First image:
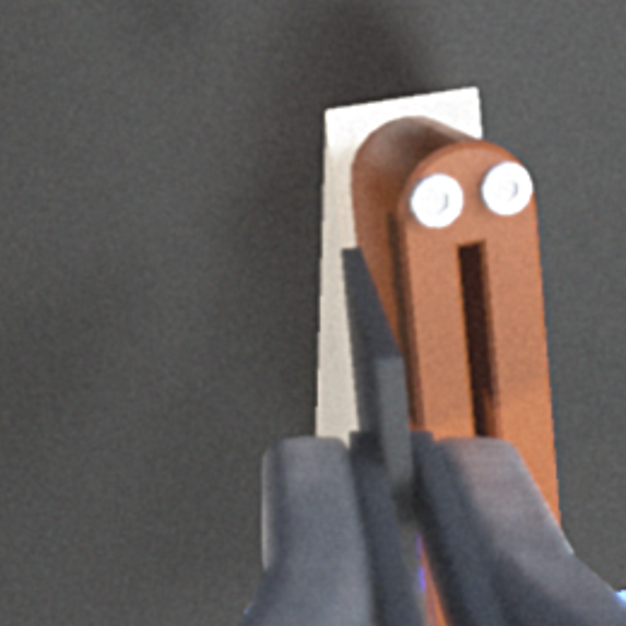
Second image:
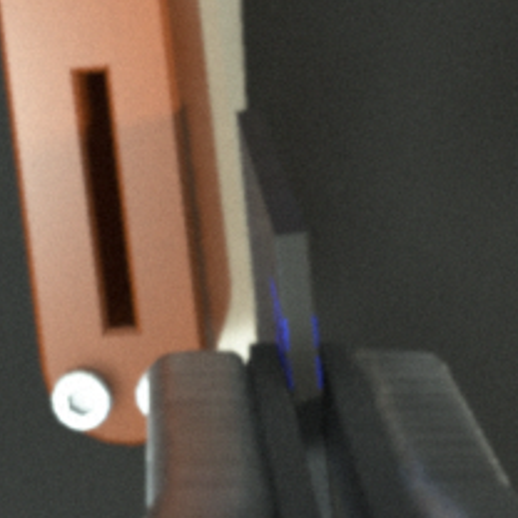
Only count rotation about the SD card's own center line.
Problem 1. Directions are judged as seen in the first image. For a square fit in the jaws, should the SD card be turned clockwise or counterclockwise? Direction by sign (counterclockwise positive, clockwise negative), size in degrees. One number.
-7

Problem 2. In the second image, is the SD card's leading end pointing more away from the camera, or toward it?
Away

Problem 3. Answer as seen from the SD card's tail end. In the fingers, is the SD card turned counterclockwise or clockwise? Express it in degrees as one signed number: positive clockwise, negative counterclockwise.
-7
